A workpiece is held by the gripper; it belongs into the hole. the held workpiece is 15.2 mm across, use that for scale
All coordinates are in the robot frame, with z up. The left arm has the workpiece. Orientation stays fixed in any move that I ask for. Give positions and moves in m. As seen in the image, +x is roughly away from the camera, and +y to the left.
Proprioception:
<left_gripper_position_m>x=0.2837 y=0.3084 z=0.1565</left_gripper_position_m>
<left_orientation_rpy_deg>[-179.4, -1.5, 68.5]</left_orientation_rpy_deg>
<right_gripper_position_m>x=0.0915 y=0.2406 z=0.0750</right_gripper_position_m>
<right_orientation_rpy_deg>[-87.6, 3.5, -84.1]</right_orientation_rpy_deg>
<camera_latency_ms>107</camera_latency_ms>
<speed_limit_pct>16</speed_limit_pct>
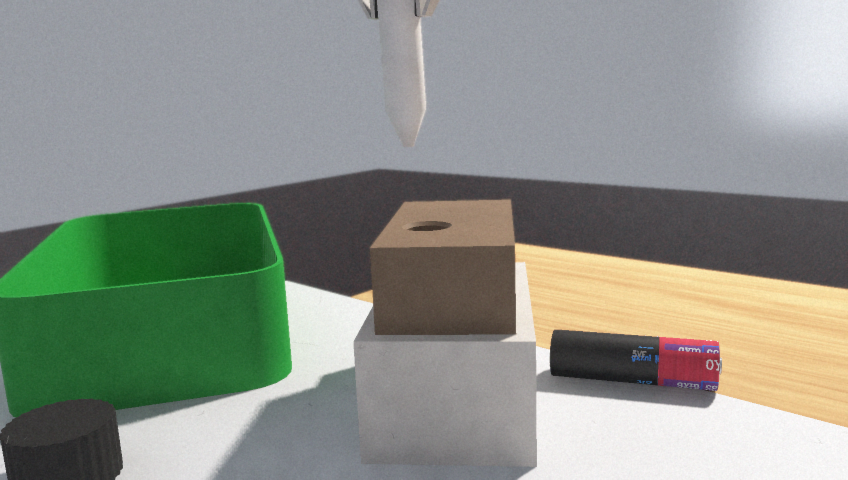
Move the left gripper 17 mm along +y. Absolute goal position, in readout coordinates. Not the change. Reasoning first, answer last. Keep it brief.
Now at x=0.2837 y=0.3084 z=0.1565
Move by x=0.0000 y=0.0170 z=0.0000
x: 0.2837 + 0.0000 = 0.2837
y: 0.3084 + 0.0170 = 0.3254
z: 0.1565 + 0.0000 = 0.1565
=> x=0.2837 y=0.3254 z=0.1565
